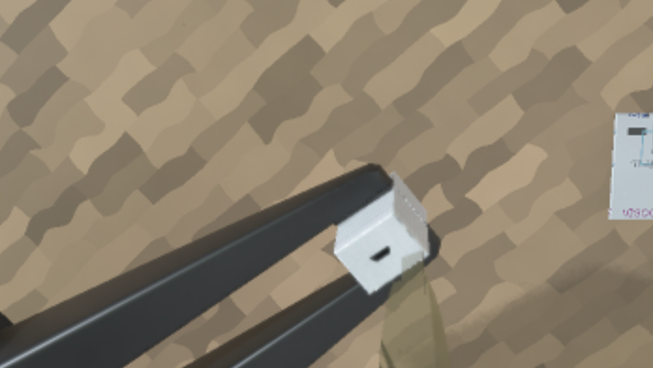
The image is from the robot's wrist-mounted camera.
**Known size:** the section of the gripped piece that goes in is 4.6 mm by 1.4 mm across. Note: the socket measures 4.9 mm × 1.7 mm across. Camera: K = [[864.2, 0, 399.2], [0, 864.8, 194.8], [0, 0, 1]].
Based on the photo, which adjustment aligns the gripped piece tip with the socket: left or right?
Left
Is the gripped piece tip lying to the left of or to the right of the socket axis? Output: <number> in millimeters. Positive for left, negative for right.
-6.5
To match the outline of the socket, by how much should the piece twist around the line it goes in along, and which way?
Anticlockwise, 14°.
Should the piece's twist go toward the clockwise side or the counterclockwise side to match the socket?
counterclockwise
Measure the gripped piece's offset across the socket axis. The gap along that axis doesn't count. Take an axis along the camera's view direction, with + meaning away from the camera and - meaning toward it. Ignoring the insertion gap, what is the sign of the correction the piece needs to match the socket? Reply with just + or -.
+
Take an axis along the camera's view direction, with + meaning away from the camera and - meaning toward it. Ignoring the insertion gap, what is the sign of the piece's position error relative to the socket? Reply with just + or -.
-
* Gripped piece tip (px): (413, 256)
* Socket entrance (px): (381, 254)
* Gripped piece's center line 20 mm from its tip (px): (414, 309)
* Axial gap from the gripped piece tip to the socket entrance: 10.7 mm
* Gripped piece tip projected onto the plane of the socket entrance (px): (413, 232)
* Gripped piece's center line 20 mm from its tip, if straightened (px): (414, 309)
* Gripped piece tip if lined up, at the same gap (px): (379, 279)
